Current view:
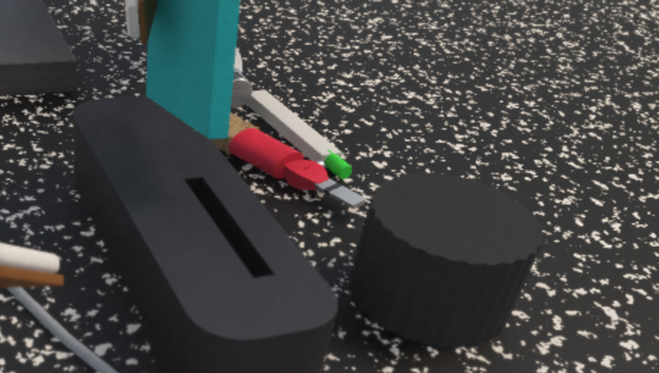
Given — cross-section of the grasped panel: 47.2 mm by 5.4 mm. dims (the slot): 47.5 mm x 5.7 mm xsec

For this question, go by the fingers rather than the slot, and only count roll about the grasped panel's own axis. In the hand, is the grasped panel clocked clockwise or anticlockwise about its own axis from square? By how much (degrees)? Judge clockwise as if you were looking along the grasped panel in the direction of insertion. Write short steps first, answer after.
Across its lower end, its midline runs from [174, 116] to [192, 115]
Square in the fingers, that would run from [174, 114] to [193, 116]
So it's rolled about 29° anticlockwise
Answer: Anticlockwise, 29°
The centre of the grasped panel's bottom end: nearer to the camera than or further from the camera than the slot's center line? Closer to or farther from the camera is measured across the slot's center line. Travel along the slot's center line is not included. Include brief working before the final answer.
Lower end at [183, 115], slot at [226, 223]
Gap along the axis ≈ 13.9 mm
Pushed straight in, it lands at [179, 161]
Its miss has a component of 56.2 px further from the camera
Scale that way ≈ 1.86 px/mm
Offset = 56.2 / 1.86 = 30.2 mm
Answer: Further
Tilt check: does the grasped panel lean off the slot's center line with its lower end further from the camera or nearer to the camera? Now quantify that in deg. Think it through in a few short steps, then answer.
Lower end at [183, 115]
20 mm back along its center line: [188, 39]
If it were straight, that would be at [189, 43]
The difference has a component of 5.6 px further from the camera
At about 1.41 px/mm, that's 5.6 / 1.41 = 4.0 mm
Its tail end leans asin(4.0 / 20) = 12° that way, so its lower end points nearer to the camera
Answer: Nearer, 12°
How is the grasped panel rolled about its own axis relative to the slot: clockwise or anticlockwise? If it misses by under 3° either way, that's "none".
none
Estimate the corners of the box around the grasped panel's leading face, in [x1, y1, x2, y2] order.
[145, 96, 228, 139]
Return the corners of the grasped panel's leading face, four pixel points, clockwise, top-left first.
[145, 96], [162, 96], [228, 138], [208, 139]
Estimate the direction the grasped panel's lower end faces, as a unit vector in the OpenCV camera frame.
[-0.06, 0.87, 0.49]
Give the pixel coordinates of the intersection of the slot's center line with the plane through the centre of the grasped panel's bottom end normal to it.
[232, 175]
